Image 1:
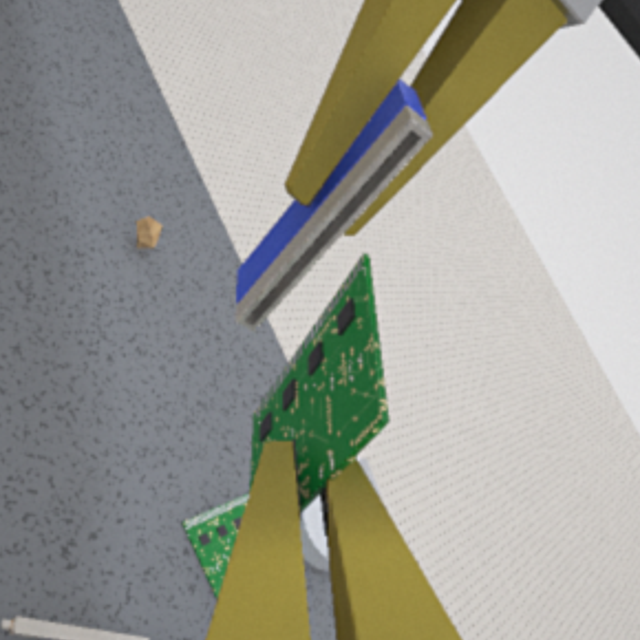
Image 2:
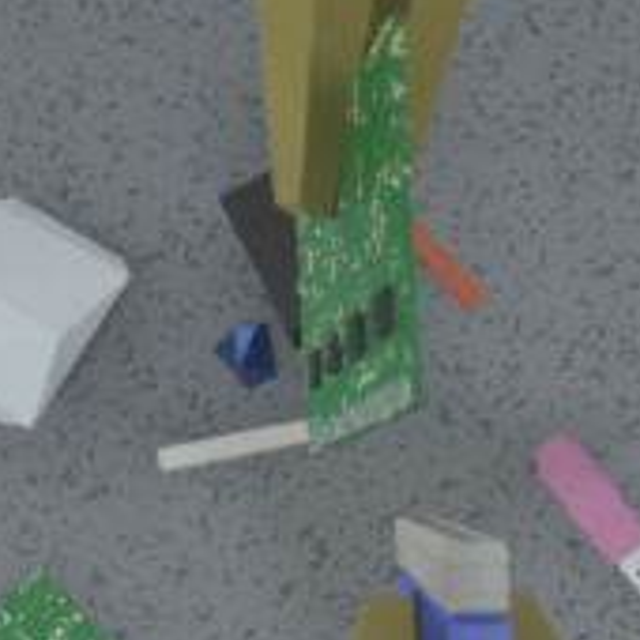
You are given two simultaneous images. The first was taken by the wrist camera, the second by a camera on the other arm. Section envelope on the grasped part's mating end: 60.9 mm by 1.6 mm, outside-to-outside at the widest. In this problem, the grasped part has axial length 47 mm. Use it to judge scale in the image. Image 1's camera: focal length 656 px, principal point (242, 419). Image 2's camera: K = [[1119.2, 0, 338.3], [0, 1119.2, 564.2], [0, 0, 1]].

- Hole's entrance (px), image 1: (322, 240)
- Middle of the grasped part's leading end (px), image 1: (303, 344)
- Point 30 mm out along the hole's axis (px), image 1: (331, 319)
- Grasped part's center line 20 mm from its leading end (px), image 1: (304, 405)
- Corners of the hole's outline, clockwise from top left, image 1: (411, 129), (422, 137), (252, 326), (243, 321)
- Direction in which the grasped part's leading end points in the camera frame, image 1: [0.05, -0.78, 0.63]
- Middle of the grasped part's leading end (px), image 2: (356, 435)
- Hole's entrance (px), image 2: (438, 526)
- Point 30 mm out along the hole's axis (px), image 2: (430, 291)
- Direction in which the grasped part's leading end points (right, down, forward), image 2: [0.06, 1.00, 0.01]
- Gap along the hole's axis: 12.8 mm
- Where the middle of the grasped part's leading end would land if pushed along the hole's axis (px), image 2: (359, 522)
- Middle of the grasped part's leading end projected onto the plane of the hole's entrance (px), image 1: (301, 312)
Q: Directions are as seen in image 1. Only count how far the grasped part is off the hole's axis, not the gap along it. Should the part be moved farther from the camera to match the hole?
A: No
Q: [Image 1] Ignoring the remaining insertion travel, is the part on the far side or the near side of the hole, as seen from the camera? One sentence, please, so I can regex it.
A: It is on the far side.
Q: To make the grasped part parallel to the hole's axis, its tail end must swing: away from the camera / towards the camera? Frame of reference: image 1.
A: Towards
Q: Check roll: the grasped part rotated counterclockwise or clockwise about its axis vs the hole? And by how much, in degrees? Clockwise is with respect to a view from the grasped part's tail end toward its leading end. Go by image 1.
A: 11.8 degrees counterclockwise
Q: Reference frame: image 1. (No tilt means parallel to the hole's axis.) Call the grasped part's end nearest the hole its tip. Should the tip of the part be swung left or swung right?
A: It should be swung left.
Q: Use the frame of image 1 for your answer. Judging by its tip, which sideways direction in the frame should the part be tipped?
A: Left
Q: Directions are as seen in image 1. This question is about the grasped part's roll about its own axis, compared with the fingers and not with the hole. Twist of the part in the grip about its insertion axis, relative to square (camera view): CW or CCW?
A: CW
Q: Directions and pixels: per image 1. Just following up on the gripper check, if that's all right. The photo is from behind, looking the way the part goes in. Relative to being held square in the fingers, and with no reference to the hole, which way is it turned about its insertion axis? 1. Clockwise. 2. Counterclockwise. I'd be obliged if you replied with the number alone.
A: 1
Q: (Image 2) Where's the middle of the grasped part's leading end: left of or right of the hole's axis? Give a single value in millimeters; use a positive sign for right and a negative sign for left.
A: -10.8
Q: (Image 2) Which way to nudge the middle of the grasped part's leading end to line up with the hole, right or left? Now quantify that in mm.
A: 10.8 mm right
